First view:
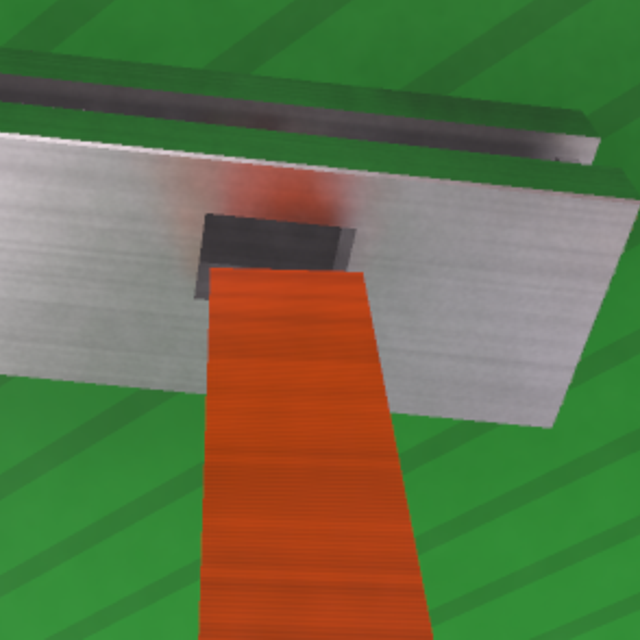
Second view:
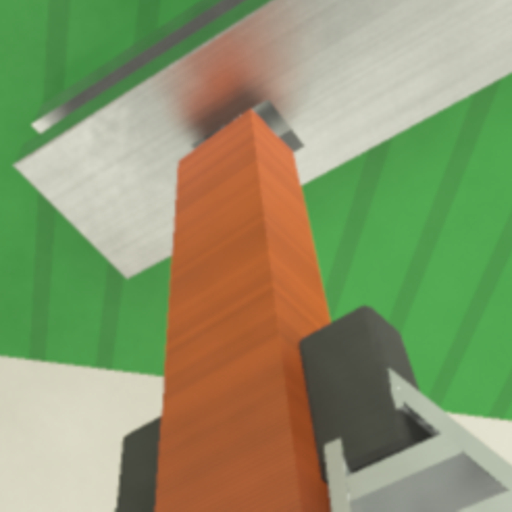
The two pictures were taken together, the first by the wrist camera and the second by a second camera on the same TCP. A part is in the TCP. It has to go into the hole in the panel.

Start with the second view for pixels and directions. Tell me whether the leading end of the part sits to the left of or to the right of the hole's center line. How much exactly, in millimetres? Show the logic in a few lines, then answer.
Tip at (235, 157), hole at (247, 145)
Gap along the axis ≈ 5.6 mm
Pushed straight in, it lands at (234, 139)
Its miss has a component of 13.0 px left
Scale that way ≈ 5.02 px/mm
Offset = 13.0 / 5.02 = 2.6 mm
Answer: left, 2.6 mm
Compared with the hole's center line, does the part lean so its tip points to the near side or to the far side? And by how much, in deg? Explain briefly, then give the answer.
If it were straight, the part would be seen about 37° from end-on
It's seen about 37° from end-on
Its back end leans 37 - 37 = 0°
Answer: 0 deg
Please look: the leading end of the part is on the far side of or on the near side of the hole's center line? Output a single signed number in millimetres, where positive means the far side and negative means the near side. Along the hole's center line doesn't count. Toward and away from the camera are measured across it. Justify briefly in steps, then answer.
The second view: tip at (235, 157), hole at (247, 145)
The first view: tip at (283, 312), hole at (273, 264)
Let g be the gap along the axis, d the offset away from the second view's camera, and s the offset to the right in the second view
s ≈ -2.6 mm
In the second view it looks 1.9 mm out along the axis: 0.58 g + 0.81 d + 0.01 s = 1.9
In the first view it looks 5.8 mm out along the axis: 0.61 g - 0.59 d - 0.53 s = 5.8
Solving: g = 5.6 mm, d = -1.7 mm
Answer: -1.7
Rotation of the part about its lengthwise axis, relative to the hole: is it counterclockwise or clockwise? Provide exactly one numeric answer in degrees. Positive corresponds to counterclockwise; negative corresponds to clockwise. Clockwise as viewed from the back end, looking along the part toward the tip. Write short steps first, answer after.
Across its tip, its midline runs from (199, 181) to (272, 131)
Matched to the hole, that would run from (197, 179) to (275, 134)
So it's rolled about 5° counterclockwise
Answer: +5
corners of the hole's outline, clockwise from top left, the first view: (205, 213), (356, 228), (337, 313), (193, 298)
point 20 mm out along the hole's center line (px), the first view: (281, 379)
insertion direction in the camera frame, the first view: [0.02, -0.48, 0.88]
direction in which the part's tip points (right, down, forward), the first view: [0.03, -0.48, 0.88]
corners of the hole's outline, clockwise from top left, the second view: (190, 144), (268, 99), (305, 146), (228, 189)
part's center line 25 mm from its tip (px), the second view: (242, 255)
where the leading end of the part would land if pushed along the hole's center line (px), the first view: (281, 282)
